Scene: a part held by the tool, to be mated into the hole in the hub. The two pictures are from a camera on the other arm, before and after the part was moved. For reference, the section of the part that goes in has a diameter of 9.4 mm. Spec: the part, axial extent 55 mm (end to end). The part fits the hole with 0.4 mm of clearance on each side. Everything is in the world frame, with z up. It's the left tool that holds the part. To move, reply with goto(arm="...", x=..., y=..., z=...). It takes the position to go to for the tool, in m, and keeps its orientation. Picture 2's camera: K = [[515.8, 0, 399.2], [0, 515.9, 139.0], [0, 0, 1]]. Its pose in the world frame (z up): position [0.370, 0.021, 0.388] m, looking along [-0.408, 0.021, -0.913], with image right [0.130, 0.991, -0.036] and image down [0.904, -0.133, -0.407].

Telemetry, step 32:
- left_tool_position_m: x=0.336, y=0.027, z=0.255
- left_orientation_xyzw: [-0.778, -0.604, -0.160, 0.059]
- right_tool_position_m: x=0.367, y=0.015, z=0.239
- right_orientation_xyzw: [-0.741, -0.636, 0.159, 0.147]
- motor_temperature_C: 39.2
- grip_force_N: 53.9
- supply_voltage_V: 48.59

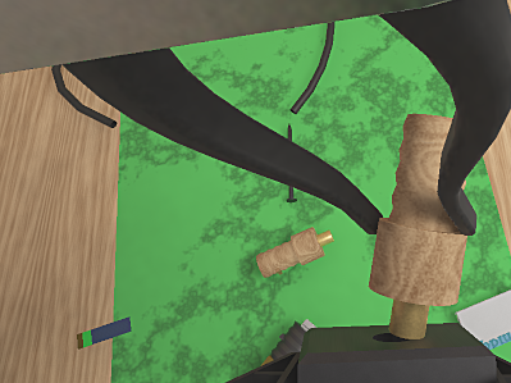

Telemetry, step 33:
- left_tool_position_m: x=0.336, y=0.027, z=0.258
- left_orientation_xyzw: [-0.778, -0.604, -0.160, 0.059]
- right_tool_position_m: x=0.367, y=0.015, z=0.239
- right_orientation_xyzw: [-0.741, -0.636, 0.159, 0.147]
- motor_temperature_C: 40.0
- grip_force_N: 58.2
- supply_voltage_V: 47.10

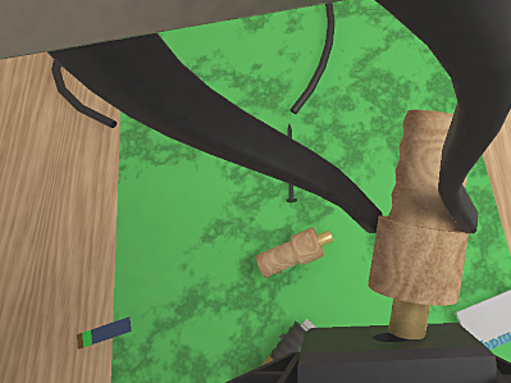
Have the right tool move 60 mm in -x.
goto(arm="right", x=0.307, y=0.015, z=0.239)
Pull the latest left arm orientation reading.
[-0.778, -0.604, -0.160, 0.059]
